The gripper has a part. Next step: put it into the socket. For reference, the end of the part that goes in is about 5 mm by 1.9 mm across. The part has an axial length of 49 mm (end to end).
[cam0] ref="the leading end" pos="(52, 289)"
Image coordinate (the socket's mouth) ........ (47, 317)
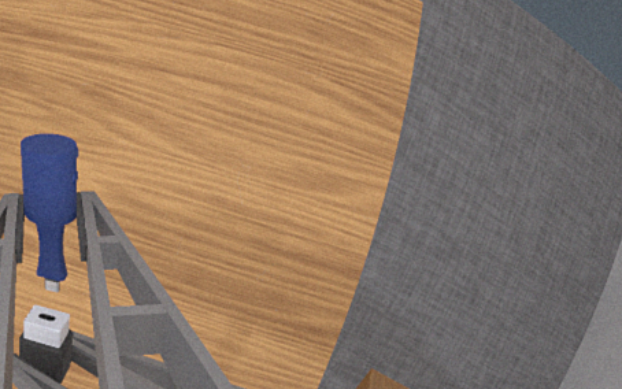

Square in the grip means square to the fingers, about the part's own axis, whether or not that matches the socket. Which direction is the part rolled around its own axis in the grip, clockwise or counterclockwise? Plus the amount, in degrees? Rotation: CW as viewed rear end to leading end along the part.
Unclear from this view: somewhere between 42.0° clockwise and 10.0° clockwise. I'd look again from closer, or from another side.
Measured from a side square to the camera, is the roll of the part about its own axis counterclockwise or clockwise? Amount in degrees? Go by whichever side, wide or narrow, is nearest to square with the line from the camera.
Hard to tell from this view: probably between 29.0° clockwise and 3.0° counterclockwise. A closer look or another angle would help.
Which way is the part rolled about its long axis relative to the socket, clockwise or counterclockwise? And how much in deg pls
Can't tell exactly from this view: somewhere between 12.0° clockwise and 20.0° counterclockwise. A closer look or another angle would help.
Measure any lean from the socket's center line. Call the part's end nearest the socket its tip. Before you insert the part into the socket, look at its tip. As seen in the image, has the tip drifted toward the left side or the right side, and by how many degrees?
The right side, 3.2 degrees
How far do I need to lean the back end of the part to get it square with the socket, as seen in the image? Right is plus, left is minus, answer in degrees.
3.2°
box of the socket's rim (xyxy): [39, 313, 54, 320]
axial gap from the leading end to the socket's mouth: 11 mm
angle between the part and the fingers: 90.0°
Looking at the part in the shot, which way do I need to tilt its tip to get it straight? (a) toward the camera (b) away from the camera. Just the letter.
a
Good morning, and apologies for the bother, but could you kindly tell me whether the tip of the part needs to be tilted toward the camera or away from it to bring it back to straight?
Toward
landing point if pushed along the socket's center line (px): (51, 315)
